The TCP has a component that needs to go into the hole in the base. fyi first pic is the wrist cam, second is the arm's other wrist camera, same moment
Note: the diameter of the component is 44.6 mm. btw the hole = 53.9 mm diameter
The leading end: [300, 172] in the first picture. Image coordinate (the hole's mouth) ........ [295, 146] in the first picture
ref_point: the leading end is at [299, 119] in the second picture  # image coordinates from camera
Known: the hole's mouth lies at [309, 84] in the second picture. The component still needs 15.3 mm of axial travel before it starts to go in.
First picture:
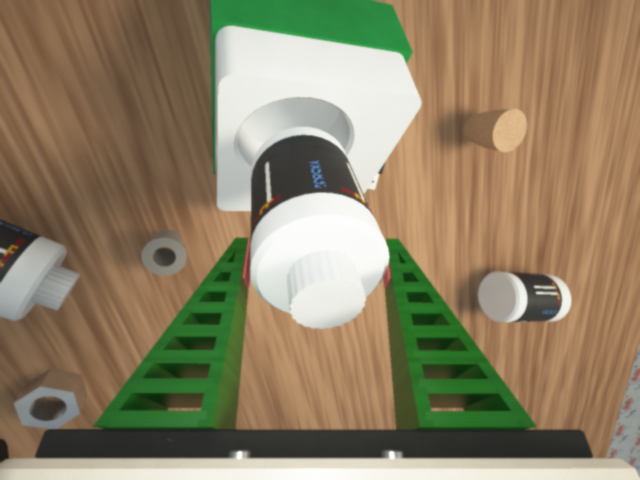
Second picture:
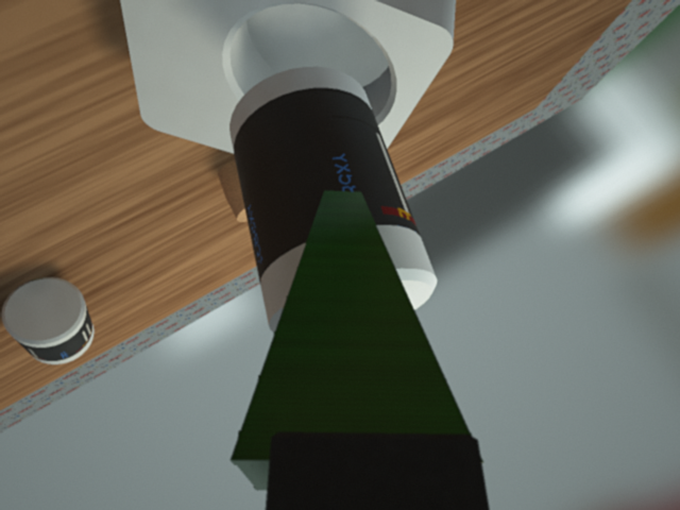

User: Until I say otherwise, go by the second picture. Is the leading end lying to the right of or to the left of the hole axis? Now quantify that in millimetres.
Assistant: 0.3 mm left
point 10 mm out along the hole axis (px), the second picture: [304, 107]
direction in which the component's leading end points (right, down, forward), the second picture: [-0.26, -0.88, 0.40]
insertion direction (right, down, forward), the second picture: [0.15, -0.90, 0.41]
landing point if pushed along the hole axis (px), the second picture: [308, 84]
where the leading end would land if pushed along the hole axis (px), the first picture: [295, 146]

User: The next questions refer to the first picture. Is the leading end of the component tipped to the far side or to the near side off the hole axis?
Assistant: far side

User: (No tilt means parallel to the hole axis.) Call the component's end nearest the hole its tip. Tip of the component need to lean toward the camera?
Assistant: Yes
